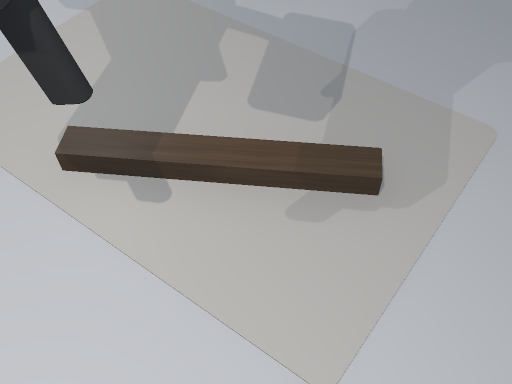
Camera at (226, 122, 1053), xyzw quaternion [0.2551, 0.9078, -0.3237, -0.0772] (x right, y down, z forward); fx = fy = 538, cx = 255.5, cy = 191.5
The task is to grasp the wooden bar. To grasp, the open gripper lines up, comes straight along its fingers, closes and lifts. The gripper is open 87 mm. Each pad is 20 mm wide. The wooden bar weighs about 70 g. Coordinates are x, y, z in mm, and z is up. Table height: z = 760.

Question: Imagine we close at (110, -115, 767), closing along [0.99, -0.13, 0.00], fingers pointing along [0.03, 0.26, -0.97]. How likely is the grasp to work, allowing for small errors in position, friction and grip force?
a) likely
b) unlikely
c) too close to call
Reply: b
